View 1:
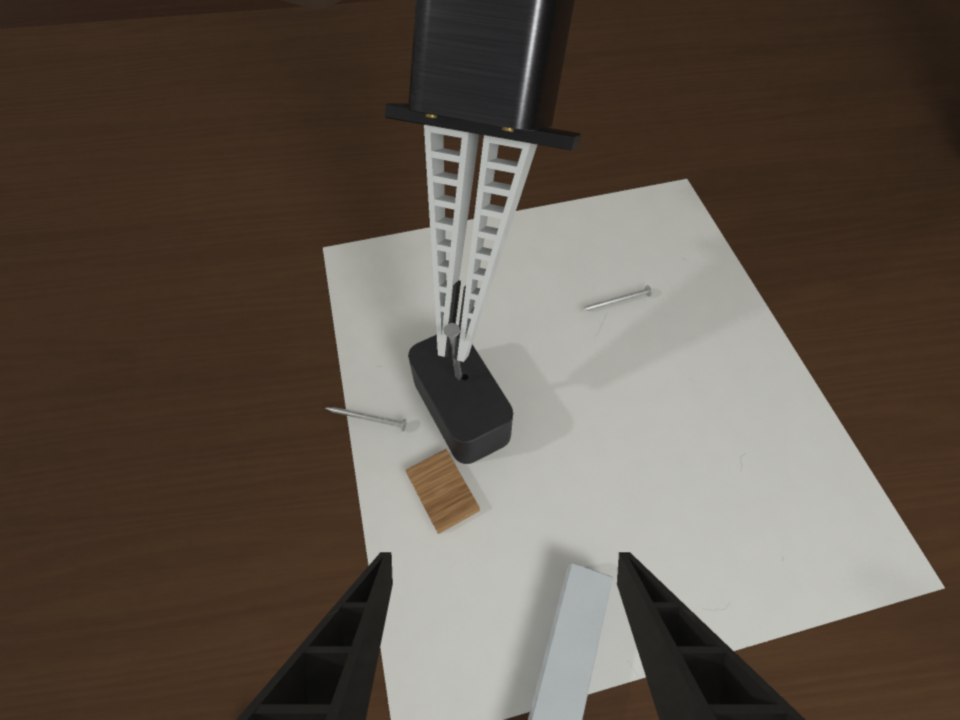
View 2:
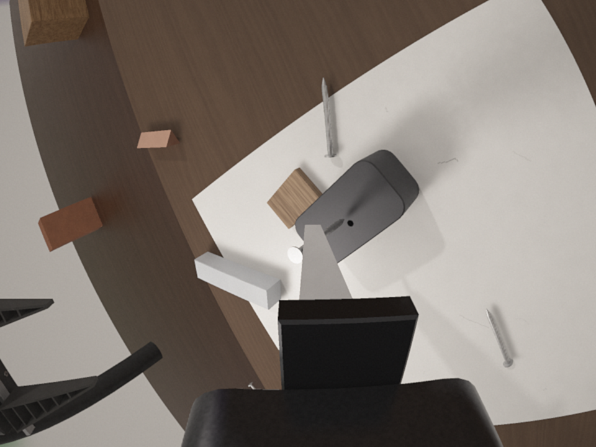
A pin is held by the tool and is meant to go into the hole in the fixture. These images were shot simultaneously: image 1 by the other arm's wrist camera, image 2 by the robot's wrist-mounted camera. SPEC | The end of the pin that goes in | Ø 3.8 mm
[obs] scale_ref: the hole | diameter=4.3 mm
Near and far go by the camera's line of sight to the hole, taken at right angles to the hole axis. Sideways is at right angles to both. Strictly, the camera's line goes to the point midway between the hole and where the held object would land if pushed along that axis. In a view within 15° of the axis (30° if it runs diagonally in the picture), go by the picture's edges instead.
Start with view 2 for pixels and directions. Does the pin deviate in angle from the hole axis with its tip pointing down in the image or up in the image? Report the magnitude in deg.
Down, 1°
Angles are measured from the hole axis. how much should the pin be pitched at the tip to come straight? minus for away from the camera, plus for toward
+2°
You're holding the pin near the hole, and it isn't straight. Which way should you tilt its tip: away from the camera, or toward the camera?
toward
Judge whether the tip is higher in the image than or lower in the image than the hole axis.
Higher
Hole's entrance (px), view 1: [464, 377]
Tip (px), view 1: [459, 380]
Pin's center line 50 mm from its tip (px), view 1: [452, 332]
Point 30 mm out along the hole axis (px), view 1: [463, 350]
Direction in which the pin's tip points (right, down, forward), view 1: [0.04, 0.52, 0.85]
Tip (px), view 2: [344, 219]
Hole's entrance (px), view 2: [350, 223]
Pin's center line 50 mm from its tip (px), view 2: [297, 253]
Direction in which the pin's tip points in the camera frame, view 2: [0.55, -0.33, 0.77]
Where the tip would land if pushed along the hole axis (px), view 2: [344, 218]
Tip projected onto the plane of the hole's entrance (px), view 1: [459, 381]
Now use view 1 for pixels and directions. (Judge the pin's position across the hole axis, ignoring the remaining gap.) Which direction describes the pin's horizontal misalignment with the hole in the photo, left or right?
Left
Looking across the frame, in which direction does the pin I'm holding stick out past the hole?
To the left.
